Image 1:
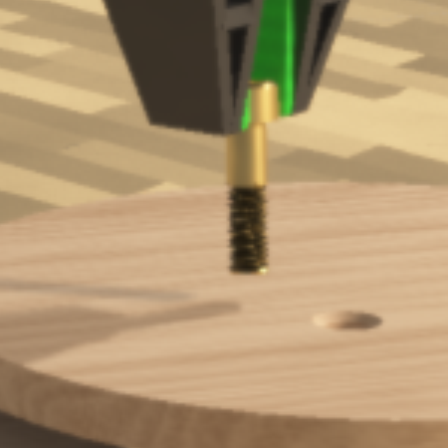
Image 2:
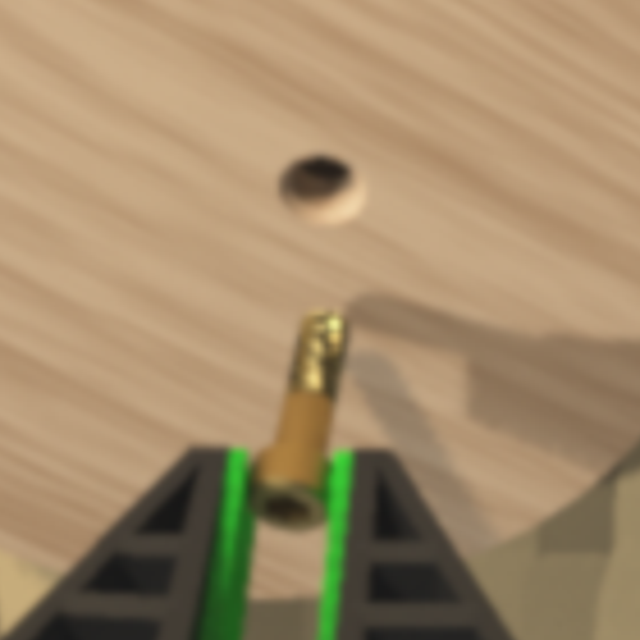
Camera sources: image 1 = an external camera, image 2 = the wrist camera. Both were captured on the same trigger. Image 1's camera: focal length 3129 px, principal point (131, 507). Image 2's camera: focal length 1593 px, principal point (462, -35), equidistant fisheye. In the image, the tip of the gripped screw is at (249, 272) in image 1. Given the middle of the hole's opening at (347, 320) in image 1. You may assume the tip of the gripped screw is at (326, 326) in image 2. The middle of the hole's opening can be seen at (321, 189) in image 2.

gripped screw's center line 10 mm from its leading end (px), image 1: (247, 187)
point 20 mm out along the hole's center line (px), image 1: (353, 149)
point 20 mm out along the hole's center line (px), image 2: (304, 329)
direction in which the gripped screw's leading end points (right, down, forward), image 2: [0.09, -0.56, 0.83]
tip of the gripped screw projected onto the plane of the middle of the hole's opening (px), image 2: (328, 303)
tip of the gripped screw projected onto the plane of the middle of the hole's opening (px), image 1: (248, 301)

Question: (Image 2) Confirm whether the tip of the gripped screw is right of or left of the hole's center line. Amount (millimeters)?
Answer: 1.9 mm right

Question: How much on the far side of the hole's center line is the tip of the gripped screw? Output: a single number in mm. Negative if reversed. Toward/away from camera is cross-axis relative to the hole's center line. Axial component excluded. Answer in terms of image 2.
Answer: +13.6

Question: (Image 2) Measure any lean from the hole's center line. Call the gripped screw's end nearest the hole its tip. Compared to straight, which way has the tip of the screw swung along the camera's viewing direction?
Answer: Toward the camera

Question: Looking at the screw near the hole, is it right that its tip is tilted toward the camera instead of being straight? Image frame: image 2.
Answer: Yes

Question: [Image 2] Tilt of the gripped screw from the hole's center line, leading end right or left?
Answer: right

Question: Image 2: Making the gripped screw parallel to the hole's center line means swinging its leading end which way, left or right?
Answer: left

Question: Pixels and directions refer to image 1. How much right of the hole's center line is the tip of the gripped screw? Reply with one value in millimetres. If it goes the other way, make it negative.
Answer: -11.6
